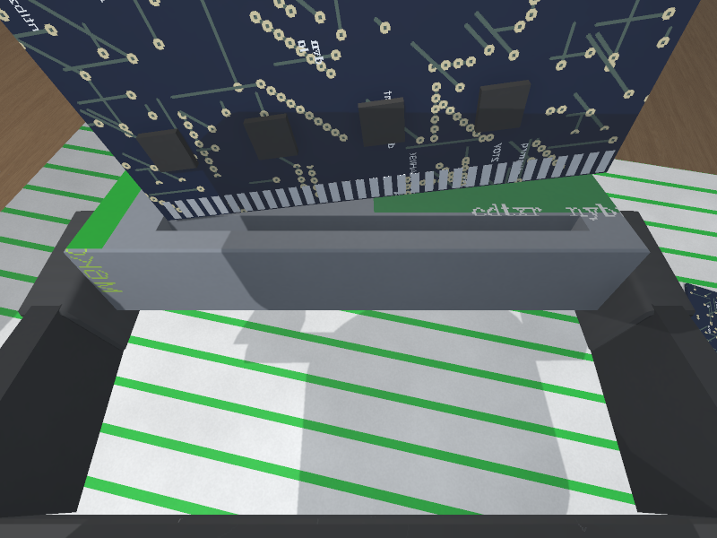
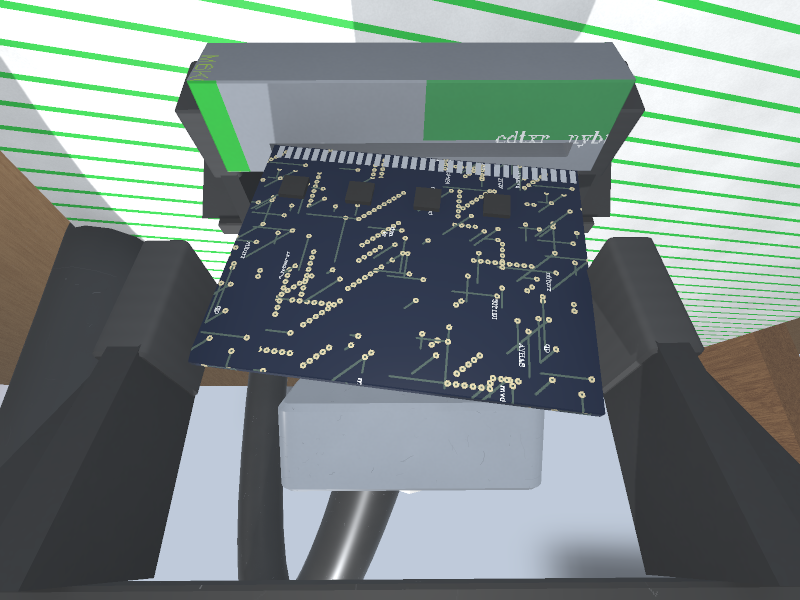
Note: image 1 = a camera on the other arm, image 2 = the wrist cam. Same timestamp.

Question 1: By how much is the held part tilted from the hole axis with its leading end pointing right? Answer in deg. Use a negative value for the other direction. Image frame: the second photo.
+8

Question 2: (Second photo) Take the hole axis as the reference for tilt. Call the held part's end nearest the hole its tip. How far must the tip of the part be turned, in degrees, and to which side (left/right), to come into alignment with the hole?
8 degrees, left

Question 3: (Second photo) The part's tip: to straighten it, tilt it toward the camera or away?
Away, by 4°.

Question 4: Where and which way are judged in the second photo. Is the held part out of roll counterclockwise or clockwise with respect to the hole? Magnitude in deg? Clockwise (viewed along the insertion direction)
0°

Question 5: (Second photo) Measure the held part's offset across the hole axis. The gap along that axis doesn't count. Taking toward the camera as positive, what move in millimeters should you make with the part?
-1.0 mm

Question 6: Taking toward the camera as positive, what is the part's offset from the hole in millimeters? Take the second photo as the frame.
1.0 mm

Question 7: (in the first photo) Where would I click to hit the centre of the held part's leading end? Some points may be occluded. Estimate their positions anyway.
[372, 195]

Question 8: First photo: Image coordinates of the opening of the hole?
[372, 223]

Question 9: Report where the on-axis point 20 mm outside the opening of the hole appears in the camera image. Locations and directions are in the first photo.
[377, 96]

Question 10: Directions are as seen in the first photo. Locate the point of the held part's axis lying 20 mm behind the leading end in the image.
[353, 57]

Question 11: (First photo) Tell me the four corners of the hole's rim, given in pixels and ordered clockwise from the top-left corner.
[164, 215], [580, 215], [590, 230], [155, 230]

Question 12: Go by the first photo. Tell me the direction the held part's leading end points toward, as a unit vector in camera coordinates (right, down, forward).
[0.14, 0.58, 0.80]

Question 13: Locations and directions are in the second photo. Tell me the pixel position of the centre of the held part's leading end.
[421, 159]

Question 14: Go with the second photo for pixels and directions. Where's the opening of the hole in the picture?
[421, 150]

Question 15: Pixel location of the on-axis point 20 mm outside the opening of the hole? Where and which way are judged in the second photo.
[424, 211]

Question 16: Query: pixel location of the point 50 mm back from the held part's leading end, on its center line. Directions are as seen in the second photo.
[389, 376]

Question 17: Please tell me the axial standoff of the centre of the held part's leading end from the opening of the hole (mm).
4.7 mm

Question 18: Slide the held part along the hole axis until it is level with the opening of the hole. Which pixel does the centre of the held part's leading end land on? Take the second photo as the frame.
[421, 146]

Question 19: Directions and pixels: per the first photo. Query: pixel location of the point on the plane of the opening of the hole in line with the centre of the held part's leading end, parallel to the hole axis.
[371, 218]

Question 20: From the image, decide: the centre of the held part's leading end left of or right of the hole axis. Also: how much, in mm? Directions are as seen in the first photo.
left, 0.1 mm

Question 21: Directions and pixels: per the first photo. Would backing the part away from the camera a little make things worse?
Yes

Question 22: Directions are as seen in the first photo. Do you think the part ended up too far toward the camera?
No
